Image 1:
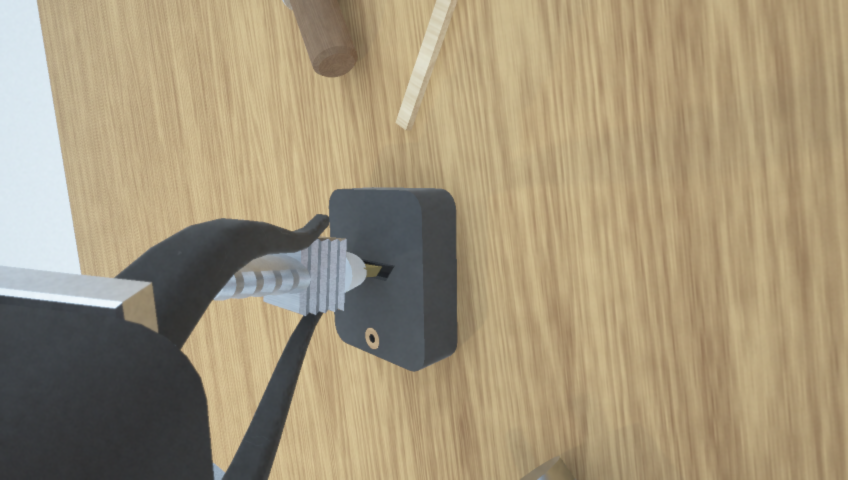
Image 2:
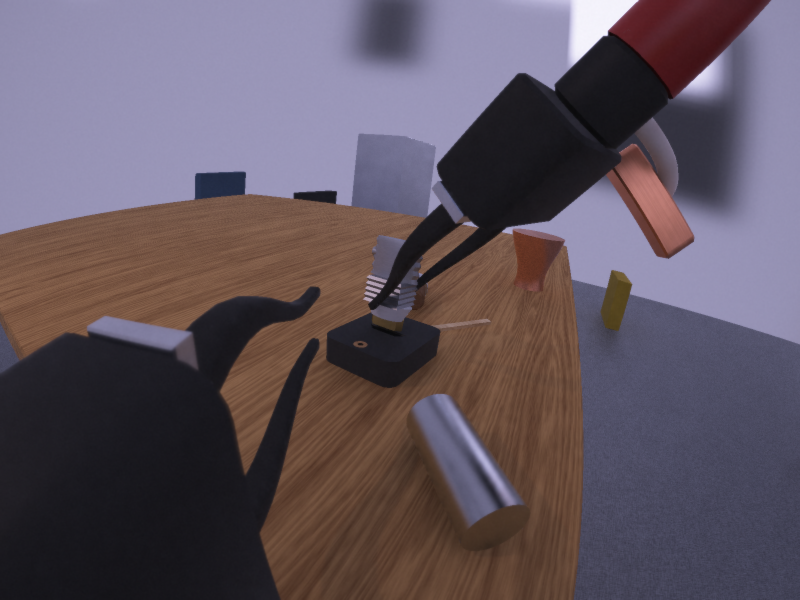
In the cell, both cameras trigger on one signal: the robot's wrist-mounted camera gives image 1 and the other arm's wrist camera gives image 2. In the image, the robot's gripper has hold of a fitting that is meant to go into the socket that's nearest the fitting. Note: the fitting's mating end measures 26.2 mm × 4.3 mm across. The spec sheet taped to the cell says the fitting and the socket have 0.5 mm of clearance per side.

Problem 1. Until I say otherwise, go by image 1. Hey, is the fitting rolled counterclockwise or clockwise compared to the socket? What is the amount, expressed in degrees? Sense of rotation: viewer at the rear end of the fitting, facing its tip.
2° counterclockwise
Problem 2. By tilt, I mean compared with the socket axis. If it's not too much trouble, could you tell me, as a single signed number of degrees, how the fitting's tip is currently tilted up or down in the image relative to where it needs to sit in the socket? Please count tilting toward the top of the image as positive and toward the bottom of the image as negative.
-7°
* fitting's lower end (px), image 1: (362, 268)
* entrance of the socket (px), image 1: (369, 268)
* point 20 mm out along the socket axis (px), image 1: (328, 277)
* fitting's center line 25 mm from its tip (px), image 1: (309, 271)
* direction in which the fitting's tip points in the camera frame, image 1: [0.69, 0.00, 0.72]
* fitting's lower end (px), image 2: (384, 326)
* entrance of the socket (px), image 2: (385, 330)
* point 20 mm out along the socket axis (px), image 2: (388, 305)
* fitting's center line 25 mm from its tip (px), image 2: (390, 293)
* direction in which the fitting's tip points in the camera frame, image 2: [-0.18, 0.95, 0.24]
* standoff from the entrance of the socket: 3 mm
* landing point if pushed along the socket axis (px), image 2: (384, 329)
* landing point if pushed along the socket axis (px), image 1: (367, 267)
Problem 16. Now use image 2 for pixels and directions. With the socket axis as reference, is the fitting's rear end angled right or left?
right
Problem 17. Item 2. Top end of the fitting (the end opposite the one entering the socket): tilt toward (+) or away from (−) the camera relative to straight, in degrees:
-6°
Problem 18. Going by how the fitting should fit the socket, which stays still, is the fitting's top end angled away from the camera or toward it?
The top end is angled 6 degrees away from the camera.
